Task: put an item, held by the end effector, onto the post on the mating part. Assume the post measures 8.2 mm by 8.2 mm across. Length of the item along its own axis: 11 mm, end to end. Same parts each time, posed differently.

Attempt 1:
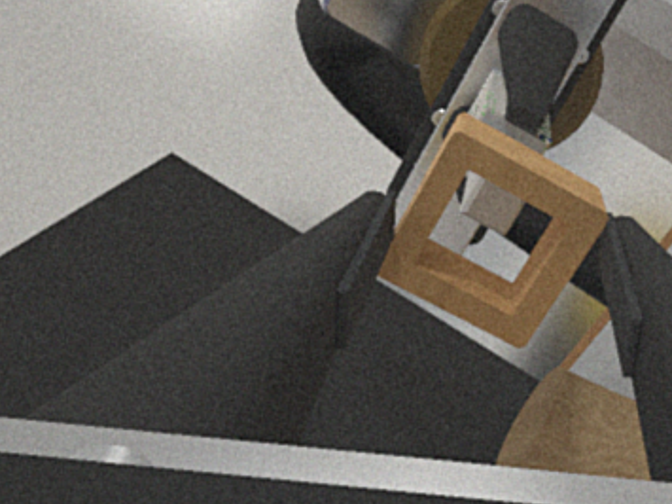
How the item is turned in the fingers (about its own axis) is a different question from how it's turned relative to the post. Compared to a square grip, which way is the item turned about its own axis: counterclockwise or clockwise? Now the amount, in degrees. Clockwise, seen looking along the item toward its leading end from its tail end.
clockwise, 24°

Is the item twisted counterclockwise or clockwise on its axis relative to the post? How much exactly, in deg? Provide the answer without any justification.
0°

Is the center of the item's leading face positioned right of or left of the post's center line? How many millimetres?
right, 0.1 mm

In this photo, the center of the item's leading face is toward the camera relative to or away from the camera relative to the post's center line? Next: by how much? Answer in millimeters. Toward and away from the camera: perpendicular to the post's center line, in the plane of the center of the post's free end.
toward, 1.6 mm

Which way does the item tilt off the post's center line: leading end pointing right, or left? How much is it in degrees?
0°
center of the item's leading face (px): (493, 217)

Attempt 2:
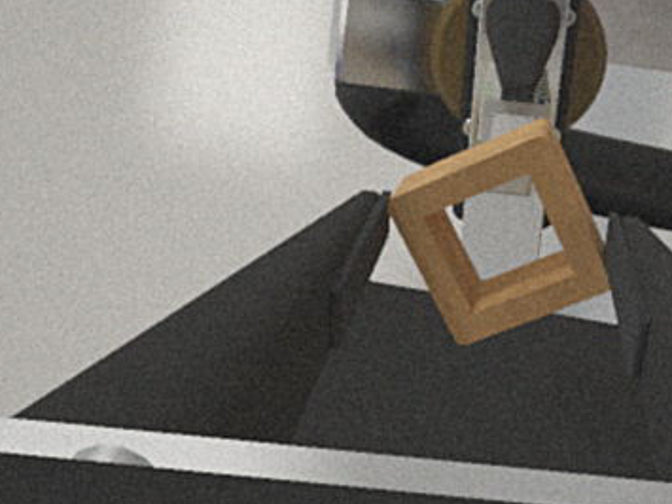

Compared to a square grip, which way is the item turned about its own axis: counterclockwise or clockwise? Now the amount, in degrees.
counterclockwise, 30°

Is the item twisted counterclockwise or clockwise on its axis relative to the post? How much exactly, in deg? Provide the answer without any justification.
counterclockwise, 30°

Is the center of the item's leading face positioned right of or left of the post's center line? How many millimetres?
0.0 mm

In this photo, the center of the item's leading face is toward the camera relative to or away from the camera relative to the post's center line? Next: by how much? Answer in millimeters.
0.0 mm

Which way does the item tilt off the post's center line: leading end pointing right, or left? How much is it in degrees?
right, 4°
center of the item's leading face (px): (506, 218)

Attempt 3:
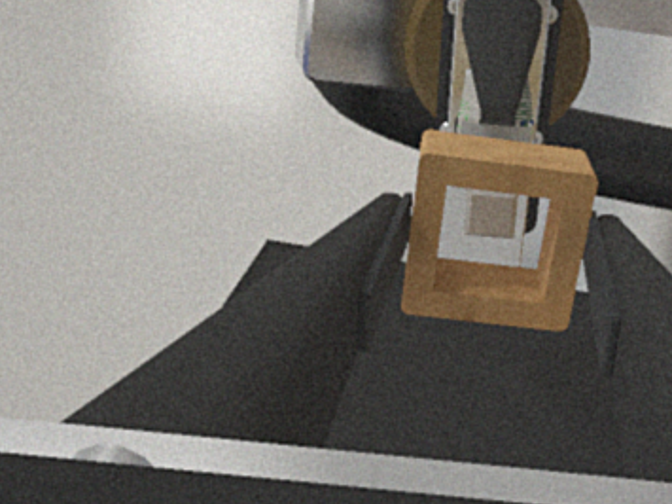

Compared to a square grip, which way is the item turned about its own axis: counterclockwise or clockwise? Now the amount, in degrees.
clockwise, 3°

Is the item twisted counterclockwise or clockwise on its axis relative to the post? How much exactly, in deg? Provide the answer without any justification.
clockwise, 3°

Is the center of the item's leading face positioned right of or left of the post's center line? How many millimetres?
right, 0.5 mm

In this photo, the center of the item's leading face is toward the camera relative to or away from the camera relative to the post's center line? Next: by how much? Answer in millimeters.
toward, 3.7 mm

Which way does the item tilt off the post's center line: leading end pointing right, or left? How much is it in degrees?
left, 3°
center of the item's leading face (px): (493, 215)

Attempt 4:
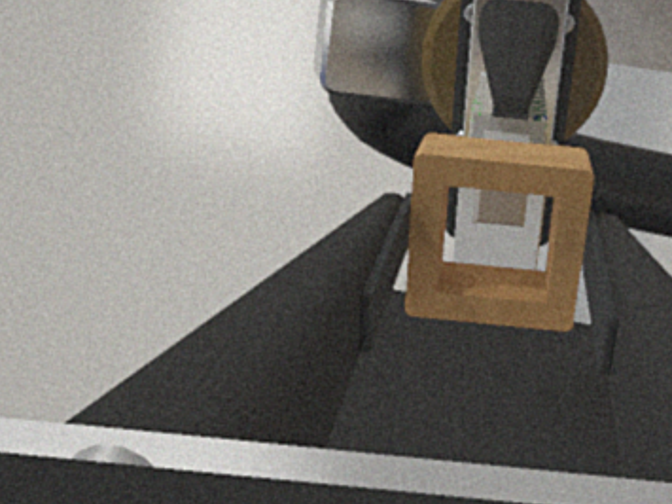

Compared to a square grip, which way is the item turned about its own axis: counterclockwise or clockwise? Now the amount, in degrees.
0°

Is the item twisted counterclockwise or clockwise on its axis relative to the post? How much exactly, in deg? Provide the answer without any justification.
0°

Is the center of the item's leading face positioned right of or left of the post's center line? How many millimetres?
0.0 mm

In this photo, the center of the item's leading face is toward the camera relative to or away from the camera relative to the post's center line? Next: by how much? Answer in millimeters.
0.0 mm

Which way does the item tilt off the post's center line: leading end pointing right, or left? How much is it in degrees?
0°
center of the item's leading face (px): (498, 217)
